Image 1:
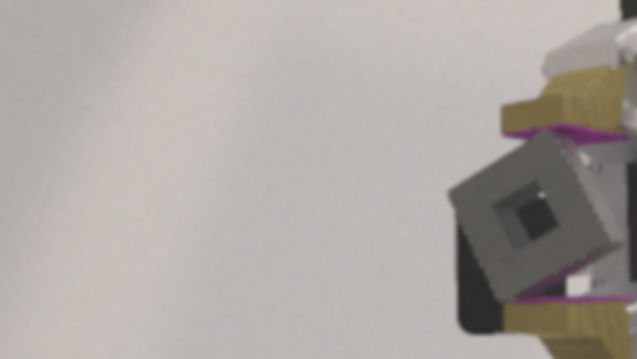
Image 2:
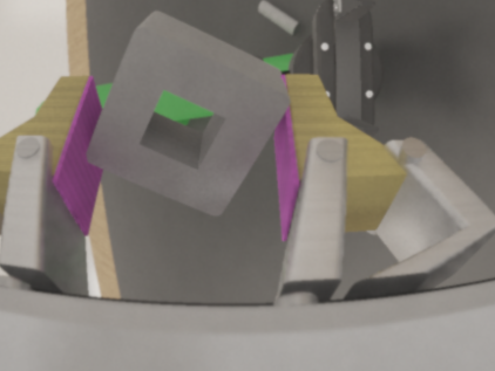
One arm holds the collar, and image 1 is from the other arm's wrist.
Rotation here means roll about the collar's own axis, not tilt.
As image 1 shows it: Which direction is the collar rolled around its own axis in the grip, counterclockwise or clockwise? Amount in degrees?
counterclockwise, 27°
